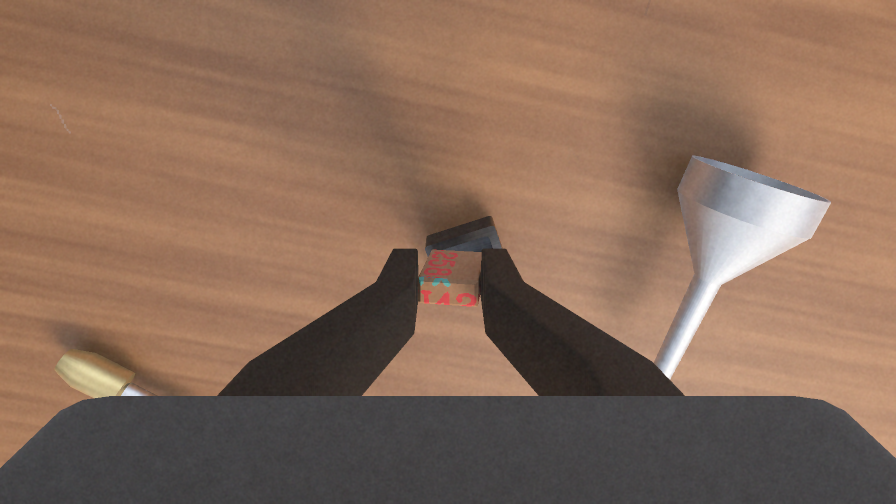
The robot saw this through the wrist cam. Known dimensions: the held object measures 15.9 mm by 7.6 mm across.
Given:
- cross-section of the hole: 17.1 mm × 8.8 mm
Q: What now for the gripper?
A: Swing the held object's rear end 9 degrees to the right, pivoting on its leading end. Twist it 19 degrees anticlockwise, as seen from its rear end. Shift the held object 2.4 mm to the right and 0.8 mm further from the camera. Then slide it straight in.
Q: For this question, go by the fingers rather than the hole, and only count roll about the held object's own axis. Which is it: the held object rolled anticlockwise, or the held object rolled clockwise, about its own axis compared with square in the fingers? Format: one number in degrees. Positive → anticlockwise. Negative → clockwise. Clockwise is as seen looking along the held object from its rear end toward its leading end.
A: 0
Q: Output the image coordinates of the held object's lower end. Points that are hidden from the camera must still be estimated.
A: (458, 261)
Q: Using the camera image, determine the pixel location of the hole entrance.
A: (466, 256)
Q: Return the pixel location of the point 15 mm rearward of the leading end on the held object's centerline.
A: (451, 282)
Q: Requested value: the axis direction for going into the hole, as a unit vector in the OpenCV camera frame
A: [0.00, -0.37, 0.93]
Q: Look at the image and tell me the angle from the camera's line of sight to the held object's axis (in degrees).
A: 23
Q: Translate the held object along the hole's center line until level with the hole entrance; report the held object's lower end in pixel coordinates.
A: (458, 254)
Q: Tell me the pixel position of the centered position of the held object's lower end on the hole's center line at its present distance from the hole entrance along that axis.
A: (466, 263)
